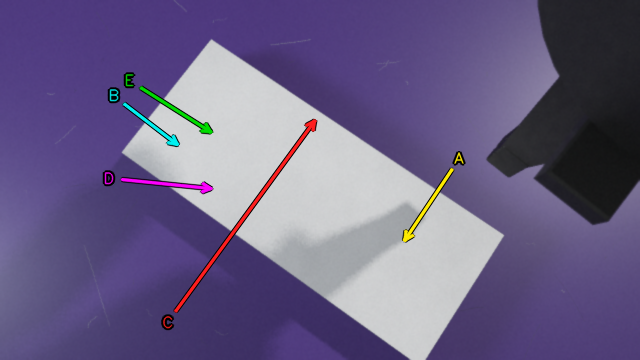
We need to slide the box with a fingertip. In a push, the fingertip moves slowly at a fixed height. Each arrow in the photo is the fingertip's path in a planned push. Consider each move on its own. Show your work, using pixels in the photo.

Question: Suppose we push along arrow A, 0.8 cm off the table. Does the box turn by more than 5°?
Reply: Center of mass: (310, 197)
Path: (451, 169) to (404, 240)
Looking along the push, its line passes 4.8 cm left of the center of mass.
Pushing on the left turns it clockwise.
Answer: Yes

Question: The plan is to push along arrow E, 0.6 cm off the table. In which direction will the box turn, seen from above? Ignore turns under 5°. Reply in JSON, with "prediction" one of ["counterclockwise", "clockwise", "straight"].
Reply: Center of mass: (310, 197)
Path: (141, 88) to (210, 131)
Looking along the push, its line passes 0.2 cm left of the center of mass.
That leaves almost no lever to turn it.
Answer: {"prediction": "straight"}
